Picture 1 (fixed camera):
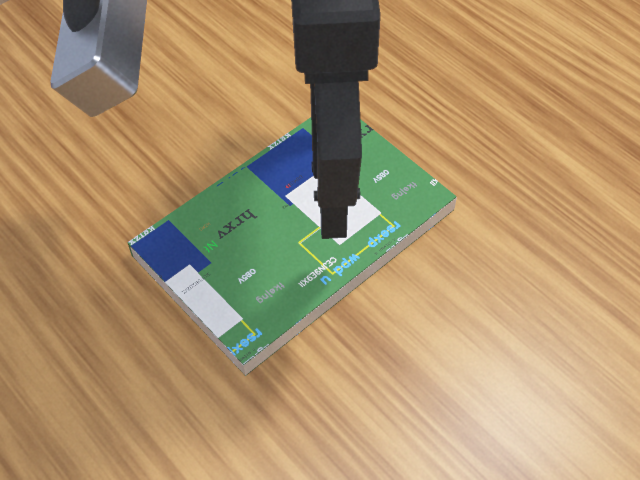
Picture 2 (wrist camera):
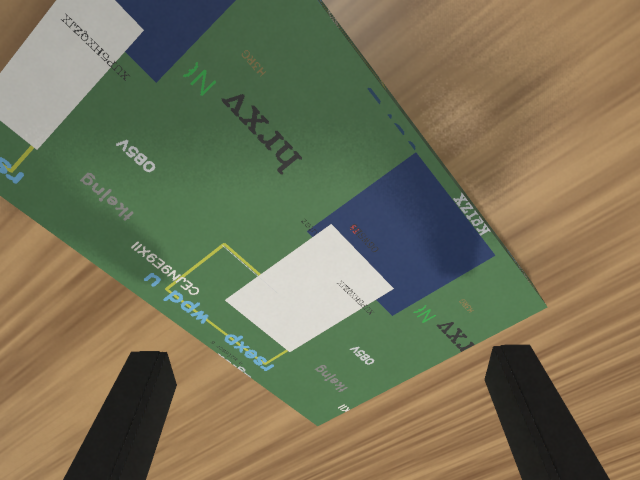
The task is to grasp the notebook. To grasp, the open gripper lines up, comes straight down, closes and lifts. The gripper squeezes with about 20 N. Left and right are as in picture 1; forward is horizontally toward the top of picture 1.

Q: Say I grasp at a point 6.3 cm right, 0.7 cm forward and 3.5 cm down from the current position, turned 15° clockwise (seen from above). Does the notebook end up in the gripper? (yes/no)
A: no
